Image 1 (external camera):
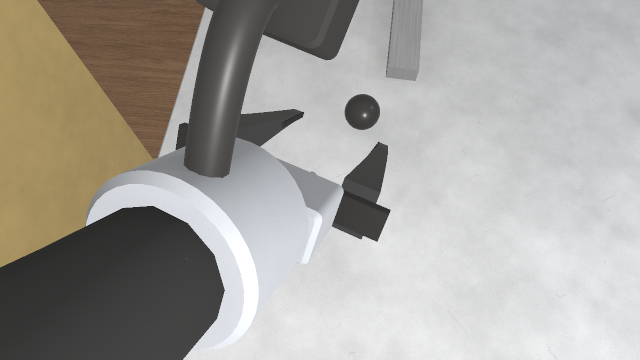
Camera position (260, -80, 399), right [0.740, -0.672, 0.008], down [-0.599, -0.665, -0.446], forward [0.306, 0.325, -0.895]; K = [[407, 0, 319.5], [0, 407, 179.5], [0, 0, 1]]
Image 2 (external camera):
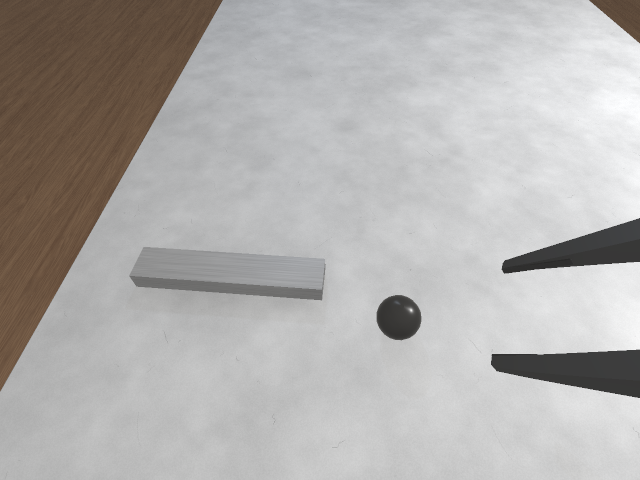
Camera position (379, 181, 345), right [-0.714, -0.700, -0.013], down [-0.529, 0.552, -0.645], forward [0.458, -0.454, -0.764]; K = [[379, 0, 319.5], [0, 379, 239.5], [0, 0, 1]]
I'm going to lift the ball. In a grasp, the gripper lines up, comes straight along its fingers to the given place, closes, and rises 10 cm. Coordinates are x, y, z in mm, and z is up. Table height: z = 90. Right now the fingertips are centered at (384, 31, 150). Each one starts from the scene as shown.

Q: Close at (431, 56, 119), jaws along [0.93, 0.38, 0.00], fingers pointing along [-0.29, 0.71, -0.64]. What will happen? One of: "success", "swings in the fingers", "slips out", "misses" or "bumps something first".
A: slips out

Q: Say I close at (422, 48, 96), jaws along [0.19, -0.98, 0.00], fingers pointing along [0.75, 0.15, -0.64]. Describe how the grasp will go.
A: A finger catches its edge, and pushes it aside.

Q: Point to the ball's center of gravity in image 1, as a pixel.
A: (362, 112)

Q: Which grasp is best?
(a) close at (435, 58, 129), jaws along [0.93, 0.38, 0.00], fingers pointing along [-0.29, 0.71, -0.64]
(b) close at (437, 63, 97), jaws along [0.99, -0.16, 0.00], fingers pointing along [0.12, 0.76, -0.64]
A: (b)

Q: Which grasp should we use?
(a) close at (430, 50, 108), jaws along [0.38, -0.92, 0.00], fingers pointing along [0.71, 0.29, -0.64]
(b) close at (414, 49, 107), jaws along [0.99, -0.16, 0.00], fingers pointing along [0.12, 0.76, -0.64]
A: (a)

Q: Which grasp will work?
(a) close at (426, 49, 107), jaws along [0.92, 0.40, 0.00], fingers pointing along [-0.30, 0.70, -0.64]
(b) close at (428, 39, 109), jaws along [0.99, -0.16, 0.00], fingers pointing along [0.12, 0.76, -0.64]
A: (a)

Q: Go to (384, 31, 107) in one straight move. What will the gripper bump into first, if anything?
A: Nothing

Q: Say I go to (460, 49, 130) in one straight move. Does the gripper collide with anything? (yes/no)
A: no
